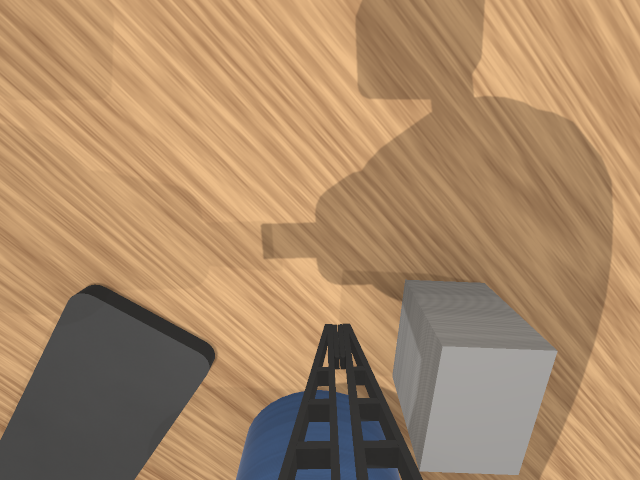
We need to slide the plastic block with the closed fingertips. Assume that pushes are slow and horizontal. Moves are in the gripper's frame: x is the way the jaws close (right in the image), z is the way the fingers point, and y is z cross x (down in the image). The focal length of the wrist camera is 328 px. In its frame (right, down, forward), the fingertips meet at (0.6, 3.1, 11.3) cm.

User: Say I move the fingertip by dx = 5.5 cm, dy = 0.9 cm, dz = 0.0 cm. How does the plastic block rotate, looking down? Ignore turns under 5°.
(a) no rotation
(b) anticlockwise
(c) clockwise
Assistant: c

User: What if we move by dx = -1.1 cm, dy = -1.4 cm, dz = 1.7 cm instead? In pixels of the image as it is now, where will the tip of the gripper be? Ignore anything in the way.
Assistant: (305, 272)

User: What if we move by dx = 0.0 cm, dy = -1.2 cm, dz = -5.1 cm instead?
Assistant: (348, 432)

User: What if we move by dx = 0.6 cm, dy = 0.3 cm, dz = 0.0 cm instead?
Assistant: (355, 338)

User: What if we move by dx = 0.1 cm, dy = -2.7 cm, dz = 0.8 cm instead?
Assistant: (340, 247)

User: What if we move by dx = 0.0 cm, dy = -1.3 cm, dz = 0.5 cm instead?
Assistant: (336, 289)
